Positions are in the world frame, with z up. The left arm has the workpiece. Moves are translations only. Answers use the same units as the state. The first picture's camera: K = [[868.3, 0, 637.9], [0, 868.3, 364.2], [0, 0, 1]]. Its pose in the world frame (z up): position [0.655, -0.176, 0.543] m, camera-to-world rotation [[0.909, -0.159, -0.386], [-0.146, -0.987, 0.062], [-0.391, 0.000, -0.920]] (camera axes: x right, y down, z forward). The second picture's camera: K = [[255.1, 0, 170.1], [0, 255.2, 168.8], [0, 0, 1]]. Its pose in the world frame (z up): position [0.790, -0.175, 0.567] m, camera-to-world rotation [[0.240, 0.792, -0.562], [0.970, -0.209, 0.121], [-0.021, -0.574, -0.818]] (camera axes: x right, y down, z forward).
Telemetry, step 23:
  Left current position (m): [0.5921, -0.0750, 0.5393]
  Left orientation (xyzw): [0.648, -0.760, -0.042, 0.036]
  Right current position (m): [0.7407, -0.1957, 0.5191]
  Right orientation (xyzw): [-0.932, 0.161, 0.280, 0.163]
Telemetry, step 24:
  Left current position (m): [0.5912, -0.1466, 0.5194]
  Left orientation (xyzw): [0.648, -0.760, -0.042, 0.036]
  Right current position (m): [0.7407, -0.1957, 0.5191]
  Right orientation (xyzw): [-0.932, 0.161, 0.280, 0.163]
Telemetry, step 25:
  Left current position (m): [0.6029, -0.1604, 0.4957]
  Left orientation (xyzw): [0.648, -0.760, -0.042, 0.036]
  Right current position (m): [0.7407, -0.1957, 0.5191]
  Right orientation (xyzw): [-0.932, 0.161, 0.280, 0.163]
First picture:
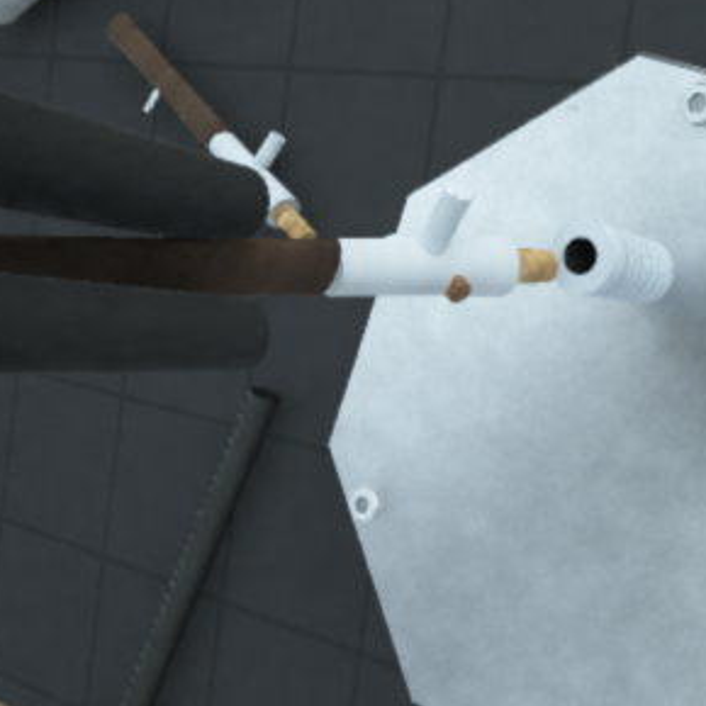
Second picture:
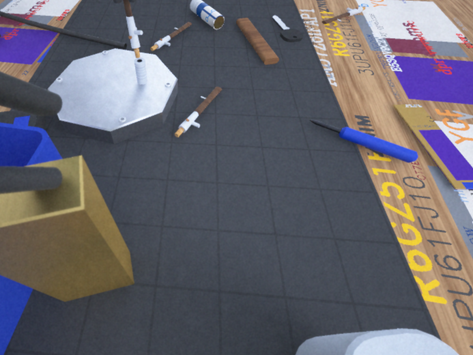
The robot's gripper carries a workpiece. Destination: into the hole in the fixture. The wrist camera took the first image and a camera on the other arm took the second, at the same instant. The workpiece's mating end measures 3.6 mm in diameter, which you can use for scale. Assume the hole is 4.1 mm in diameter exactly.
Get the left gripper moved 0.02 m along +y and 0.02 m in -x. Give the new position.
[0.5829, -0.1404, 0.4957]
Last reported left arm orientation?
[0.648, -0.760, -0.042, 0.036]
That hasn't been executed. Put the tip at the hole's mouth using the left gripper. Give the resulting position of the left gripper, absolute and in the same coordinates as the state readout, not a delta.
[0.6067, -0.1600, 0.4951]
